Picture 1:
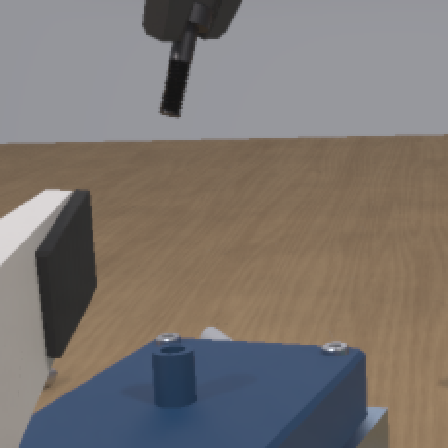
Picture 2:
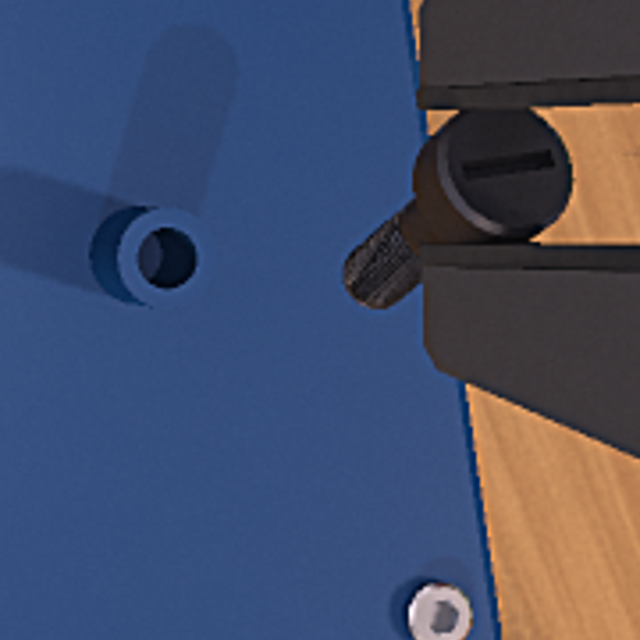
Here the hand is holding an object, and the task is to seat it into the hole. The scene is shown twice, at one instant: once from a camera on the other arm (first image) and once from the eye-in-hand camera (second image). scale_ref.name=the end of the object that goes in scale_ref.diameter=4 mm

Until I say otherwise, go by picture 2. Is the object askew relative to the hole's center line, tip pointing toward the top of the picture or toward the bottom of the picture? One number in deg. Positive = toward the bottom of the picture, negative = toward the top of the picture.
19.2

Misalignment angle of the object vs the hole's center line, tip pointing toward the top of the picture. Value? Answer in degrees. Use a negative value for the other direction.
-19.2
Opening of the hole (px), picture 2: (167, 258)
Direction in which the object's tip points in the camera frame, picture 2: [-0.22, 0.32, 0.92]
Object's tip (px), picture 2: (372, 278)
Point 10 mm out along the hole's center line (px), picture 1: (169, 294)
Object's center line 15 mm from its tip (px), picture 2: (473, 194)
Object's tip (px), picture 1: (169, 114)
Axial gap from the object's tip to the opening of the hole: 42 mm
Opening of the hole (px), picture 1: (172, 349)
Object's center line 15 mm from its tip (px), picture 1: (186, 30)
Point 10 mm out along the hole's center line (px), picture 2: (202, 261)
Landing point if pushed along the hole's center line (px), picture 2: (194, 260)
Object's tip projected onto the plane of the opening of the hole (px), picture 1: (181, 350)
